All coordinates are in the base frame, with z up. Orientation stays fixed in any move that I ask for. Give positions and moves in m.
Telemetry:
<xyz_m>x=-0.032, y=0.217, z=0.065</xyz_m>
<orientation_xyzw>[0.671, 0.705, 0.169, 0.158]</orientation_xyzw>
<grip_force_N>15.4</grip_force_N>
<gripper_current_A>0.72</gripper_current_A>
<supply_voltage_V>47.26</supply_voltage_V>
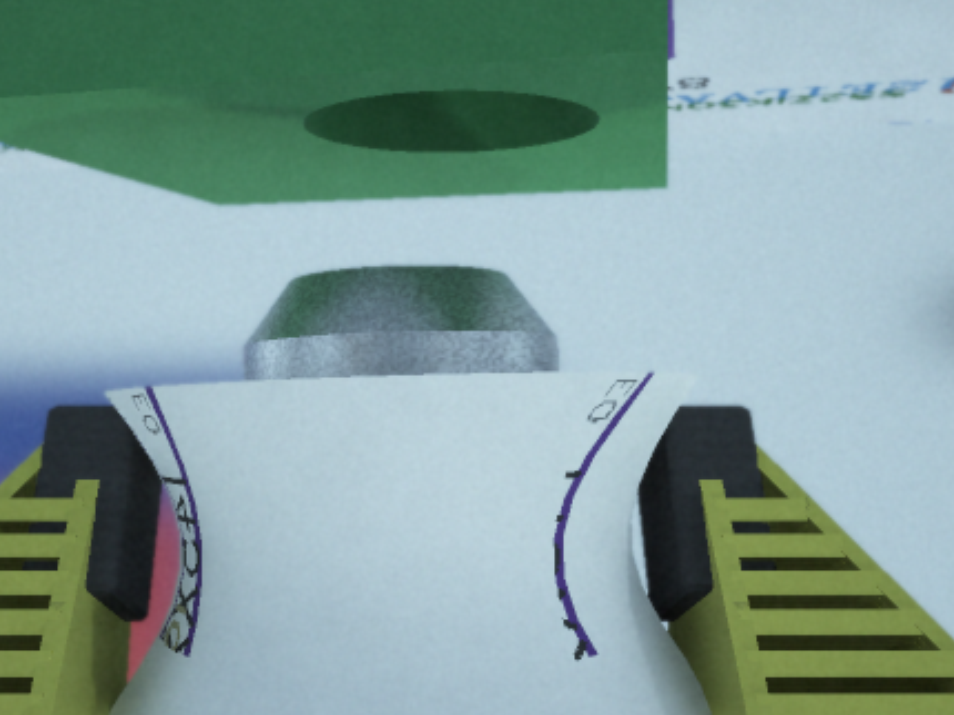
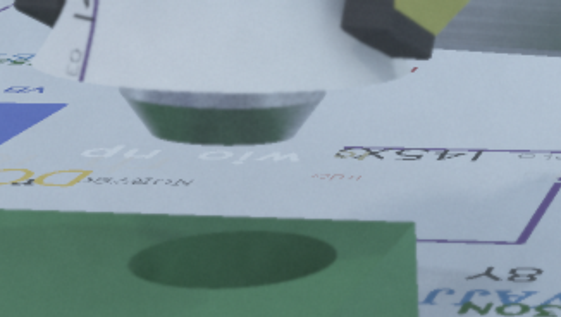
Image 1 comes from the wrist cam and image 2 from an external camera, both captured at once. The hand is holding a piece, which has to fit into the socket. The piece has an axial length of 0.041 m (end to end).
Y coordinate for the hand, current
0.217 m
